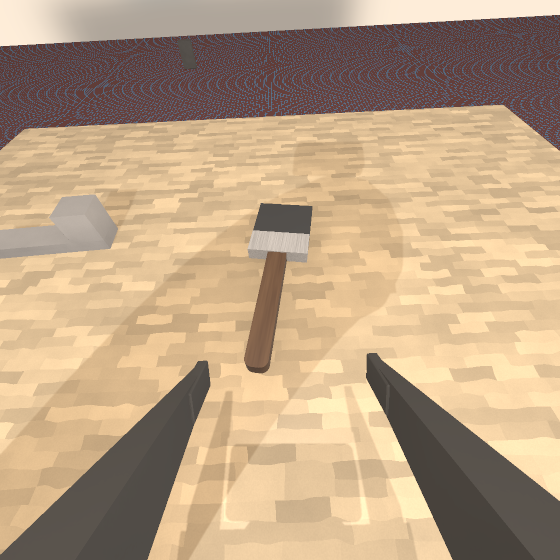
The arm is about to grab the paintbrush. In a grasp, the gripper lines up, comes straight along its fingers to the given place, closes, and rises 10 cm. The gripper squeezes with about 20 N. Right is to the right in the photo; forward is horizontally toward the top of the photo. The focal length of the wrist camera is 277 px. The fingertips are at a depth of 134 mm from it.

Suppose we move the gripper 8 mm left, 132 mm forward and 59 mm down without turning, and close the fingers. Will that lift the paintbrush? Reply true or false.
true

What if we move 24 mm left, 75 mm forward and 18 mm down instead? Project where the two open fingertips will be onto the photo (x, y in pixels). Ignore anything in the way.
(198, 275) and (306, 270)

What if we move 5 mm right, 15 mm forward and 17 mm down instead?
(230, 356) and (364, 350)

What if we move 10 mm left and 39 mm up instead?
(158, 337) and (361, 328)

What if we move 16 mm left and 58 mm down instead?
(205, 402) and (322, 397)
